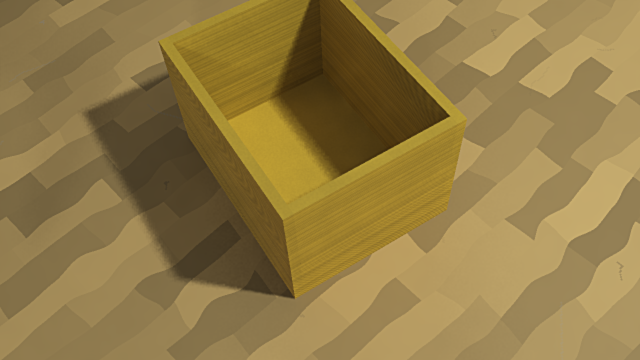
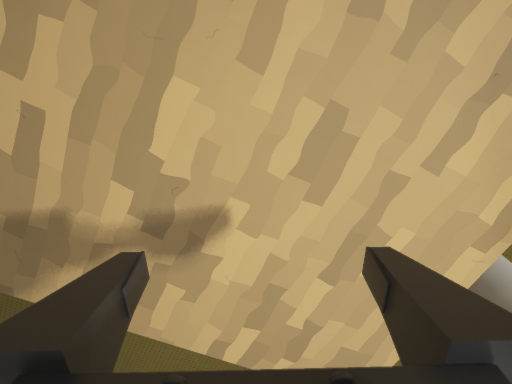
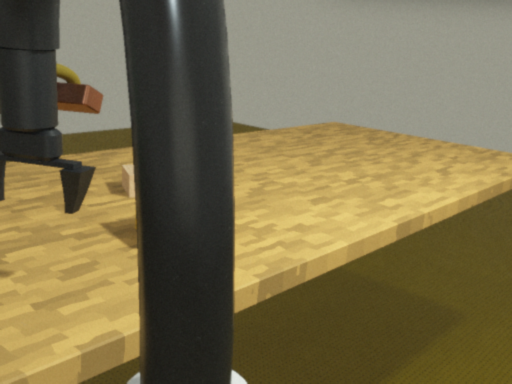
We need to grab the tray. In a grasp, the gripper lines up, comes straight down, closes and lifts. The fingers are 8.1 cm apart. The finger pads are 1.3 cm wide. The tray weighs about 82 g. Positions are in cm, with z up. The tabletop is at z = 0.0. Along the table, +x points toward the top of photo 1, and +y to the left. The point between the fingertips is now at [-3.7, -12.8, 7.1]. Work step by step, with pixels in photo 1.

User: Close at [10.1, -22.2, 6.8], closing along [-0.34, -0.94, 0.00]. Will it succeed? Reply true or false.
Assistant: Open fingertips: [78, 6] and [278, 55]
Their height above the table: 6.8 cm
Way in: clear.
Between the pads: nothing. They close 0.8 cm short of it.
Answer: false
